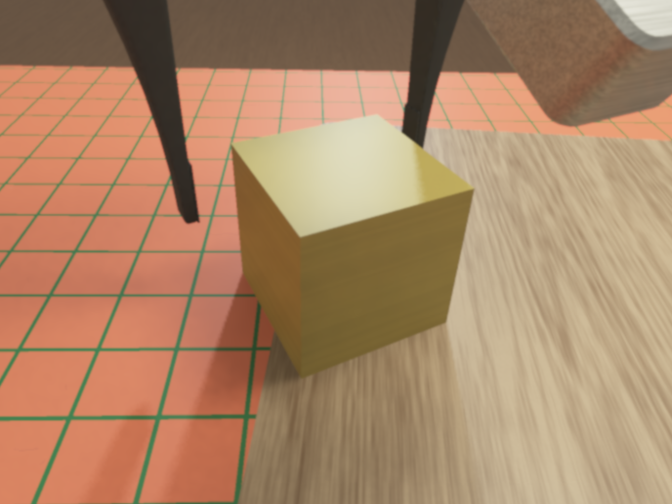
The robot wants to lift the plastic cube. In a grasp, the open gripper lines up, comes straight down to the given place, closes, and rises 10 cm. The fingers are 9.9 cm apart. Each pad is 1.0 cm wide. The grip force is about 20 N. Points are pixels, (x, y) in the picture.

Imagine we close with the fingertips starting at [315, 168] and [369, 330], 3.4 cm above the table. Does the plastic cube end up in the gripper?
Yes
